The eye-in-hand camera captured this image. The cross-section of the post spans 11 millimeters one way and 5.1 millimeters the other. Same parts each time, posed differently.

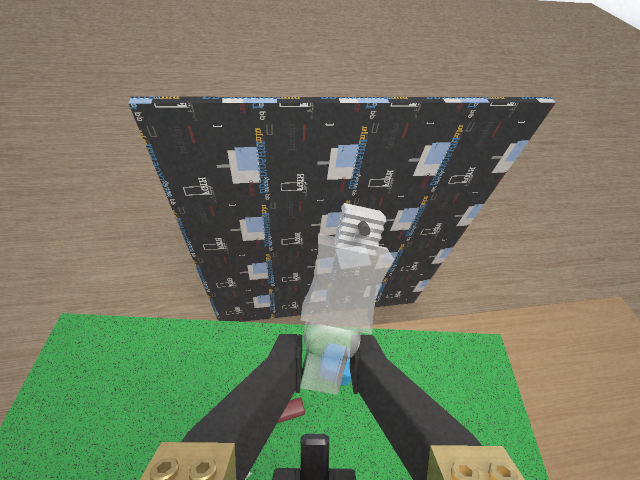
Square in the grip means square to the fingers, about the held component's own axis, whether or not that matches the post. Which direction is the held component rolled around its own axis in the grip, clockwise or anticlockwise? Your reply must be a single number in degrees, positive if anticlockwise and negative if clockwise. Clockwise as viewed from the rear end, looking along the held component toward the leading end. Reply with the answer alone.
-0.4
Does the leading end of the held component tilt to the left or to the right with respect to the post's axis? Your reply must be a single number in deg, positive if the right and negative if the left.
-11.3
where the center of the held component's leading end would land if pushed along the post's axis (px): (318, 413)

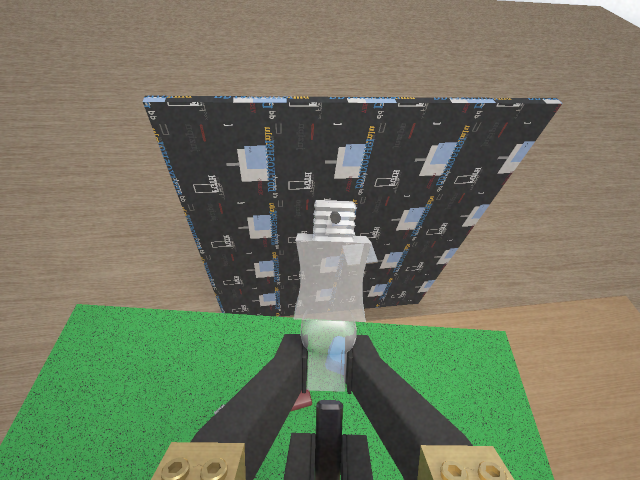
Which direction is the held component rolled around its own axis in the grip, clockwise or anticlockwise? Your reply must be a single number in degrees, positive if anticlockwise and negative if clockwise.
0.2
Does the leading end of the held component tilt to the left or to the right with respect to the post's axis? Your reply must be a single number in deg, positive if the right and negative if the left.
-0.9
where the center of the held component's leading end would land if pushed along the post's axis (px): (324, 402)

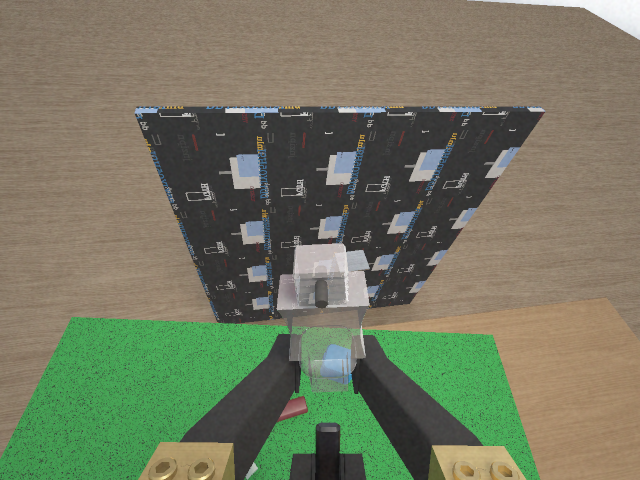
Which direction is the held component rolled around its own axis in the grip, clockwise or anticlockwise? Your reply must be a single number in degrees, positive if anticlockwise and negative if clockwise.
1.1
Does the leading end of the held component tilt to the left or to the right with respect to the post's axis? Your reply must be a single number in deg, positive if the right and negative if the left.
2.8
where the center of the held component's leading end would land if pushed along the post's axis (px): (328, 428)
